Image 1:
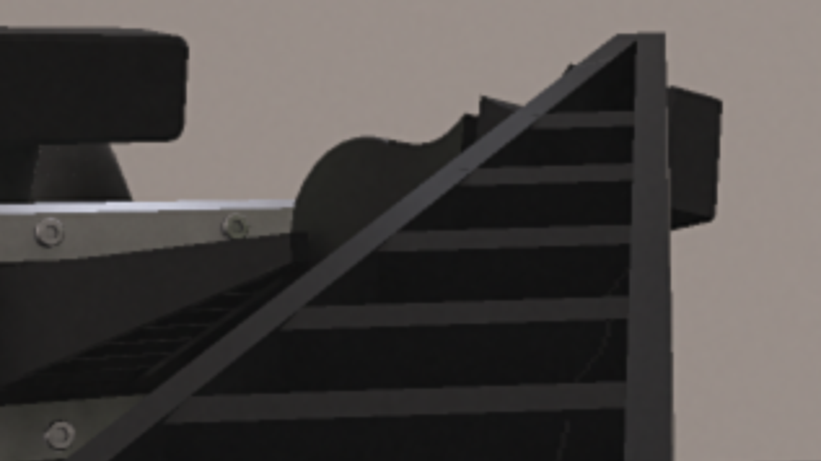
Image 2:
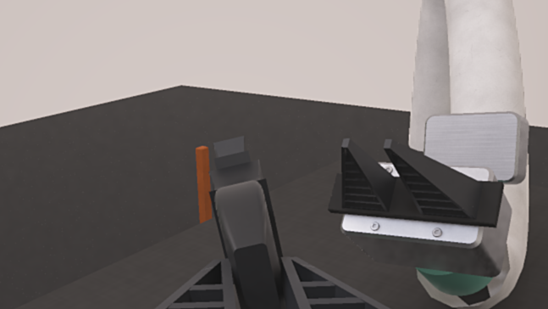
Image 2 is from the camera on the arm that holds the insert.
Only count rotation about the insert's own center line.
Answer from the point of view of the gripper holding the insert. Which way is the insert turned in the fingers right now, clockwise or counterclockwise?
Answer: counterclockwise

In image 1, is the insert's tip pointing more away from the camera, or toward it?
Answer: toward
